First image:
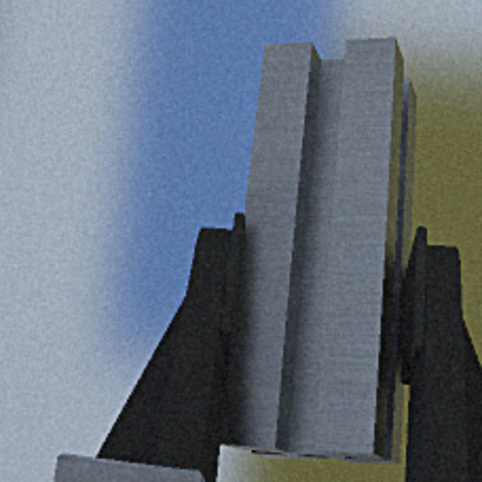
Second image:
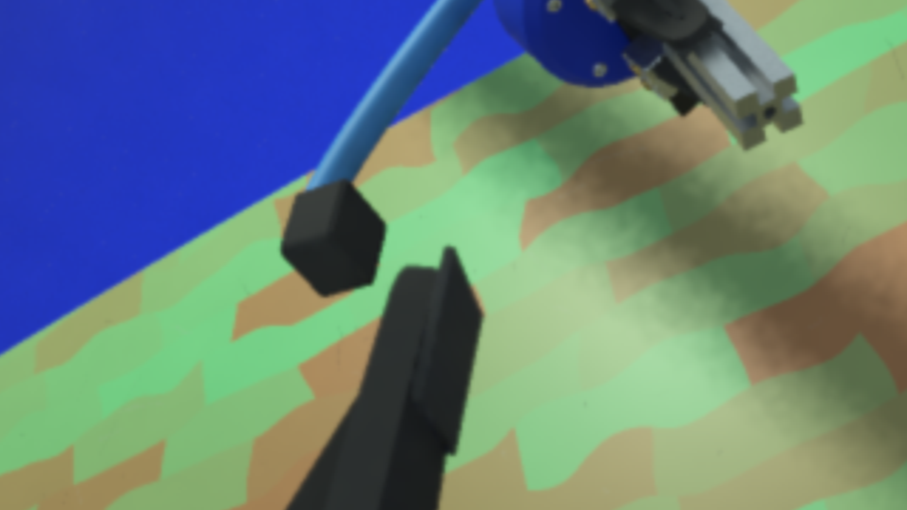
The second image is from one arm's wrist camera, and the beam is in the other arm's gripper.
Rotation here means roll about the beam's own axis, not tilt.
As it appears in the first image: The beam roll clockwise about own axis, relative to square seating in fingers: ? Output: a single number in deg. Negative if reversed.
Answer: -15

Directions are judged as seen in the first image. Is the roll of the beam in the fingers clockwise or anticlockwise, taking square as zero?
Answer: Anticlockwise

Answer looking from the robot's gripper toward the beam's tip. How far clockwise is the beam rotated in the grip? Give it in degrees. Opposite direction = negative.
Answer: -15

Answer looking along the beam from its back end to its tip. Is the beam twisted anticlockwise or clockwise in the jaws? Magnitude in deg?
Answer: 15° anticlockwise
